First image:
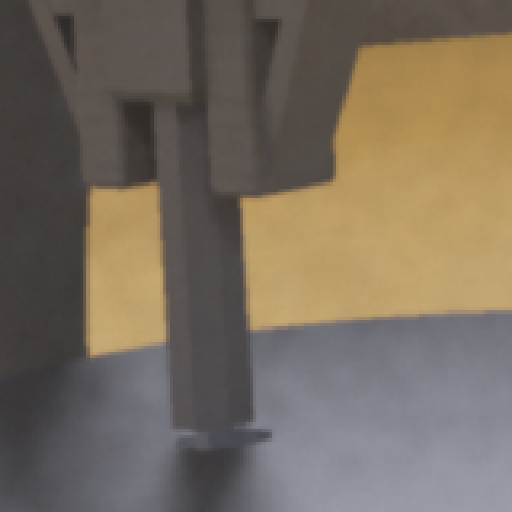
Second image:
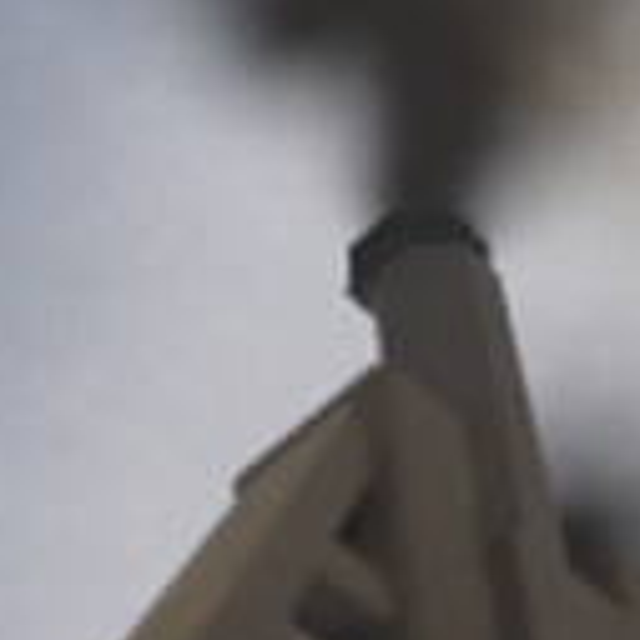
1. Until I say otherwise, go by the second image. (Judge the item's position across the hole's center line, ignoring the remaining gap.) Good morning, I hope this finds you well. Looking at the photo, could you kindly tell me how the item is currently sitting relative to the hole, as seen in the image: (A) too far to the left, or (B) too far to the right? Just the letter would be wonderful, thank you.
B

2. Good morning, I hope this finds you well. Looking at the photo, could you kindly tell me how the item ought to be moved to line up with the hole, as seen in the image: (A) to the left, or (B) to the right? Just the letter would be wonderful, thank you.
A

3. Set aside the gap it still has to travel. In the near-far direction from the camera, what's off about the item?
It's too far from the camera.

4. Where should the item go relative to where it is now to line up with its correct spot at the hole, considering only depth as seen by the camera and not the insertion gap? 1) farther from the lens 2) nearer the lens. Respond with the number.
2

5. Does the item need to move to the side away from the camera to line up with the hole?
No
